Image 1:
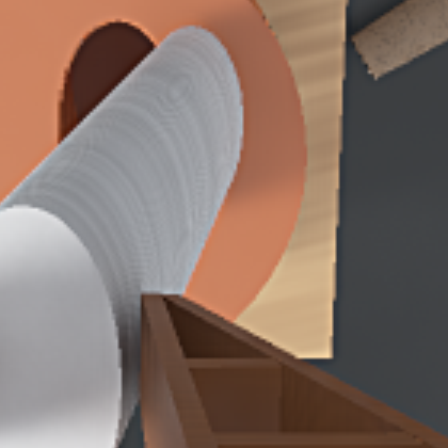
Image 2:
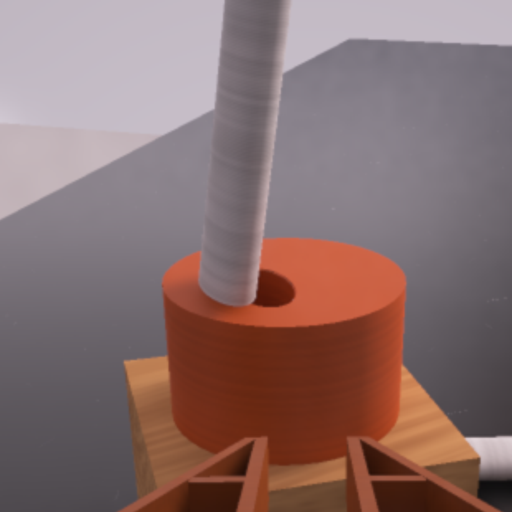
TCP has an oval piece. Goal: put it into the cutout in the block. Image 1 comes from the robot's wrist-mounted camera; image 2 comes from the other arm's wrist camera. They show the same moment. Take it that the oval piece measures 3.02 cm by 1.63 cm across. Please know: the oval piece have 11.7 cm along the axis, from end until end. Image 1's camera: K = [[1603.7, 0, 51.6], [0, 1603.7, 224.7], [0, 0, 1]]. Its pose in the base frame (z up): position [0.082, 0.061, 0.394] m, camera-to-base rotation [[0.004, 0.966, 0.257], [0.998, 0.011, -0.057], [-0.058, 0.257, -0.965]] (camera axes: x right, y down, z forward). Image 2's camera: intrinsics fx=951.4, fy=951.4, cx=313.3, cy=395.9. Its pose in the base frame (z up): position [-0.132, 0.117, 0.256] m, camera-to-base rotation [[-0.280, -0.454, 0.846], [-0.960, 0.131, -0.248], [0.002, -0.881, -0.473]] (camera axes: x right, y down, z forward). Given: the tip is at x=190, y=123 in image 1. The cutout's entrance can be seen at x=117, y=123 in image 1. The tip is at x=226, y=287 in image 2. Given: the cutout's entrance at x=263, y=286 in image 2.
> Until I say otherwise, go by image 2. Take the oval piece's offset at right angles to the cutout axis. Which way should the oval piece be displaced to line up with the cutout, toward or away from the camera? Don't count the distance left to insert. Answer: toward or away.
away

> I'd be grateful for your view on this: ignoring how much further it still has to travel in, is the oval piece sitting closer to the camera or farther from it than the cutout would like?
closer

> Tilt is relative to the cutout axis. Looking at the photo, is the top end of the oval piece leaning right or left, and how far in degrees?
Right, 8°

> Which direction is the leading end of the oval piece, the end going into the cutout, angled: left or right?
left

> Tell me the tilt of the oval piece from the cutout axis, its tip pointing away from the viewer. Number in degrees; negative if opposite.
-1

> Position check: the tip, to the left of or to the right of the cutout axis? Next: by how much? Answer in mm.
10.9 mm left

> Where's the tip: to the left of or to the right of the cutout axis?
Left
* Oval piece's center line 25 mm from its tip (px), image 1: x=168, y=156
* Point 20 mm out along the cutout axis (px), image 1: x=114, y=151
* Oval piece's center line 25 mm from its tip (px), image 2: x=235, y=205
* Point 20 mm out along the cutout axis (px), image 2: x=261, y=223
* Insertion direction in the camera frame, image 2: [0.00, 0.88, 0.47]
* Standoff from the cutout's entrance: 1.3 mm
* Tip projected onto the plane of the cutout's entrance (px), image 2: x=227, y=291
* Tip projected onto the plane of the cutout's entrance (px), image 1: x=189, y=122
